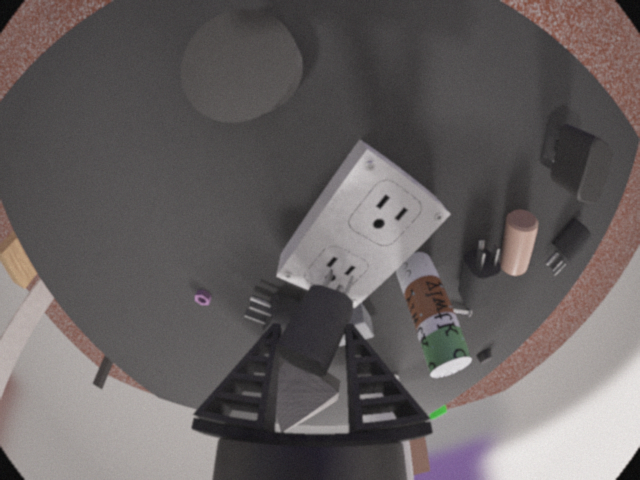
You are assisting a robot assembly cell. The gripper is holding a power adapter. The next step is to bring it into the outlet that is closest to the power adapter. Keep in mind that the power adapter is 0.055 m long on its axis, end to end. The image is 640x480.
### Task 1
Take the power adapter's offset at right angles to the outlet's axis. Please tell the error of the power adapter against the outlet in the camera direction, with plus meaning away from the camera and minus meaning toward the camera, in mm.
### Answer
+5.3 mm

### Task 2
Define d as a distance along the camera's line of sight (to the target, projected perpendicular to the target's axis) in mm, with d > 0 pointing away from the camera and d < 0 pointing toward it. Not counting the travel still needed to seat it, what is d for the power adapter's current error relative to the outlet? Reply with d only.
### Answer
5.3

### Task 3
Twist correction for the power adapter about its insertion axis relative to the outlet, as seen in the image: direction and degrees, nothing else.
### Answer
clockwise 32°

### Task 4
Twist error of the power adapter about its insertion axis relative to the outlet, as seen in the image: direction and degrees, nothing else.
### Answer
counterclockwise 32°

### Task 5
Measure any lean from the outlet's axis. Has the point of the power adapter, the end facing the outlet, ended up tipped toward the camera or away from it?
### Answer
Toward the camera

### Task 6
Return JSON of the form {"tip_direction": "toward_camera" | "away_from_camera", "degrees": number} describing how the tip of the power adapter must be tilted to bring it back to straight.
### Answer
{"tip_direction": "away_from_camera", "degrees": 5}

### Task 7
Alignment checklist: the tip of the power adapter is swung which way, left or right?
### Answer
right

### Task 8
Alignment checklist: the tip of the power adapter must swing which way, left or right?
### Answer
left

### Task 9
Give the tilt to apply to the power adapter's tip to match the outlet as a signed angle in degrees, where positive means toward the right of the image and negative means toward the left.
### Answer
-25°

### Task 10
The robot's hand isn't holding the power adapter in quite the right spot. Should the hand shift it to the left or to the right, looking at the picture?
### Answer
It should shift it to the left.
